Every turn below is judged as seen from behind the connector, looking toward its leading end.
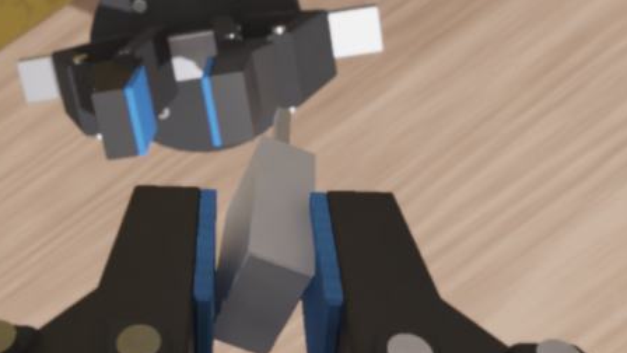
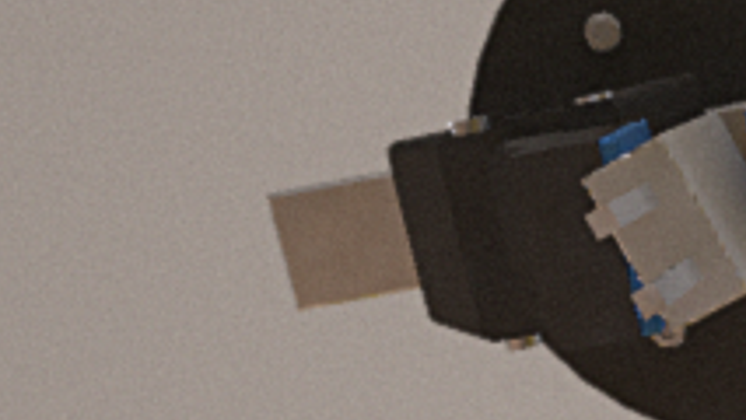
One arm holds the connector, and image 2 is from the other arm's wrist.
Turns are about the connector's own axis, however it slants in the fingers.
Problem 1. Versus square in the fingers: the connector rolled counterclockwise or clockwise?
clockwise

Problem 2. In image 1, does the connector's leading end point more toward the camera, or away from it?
away
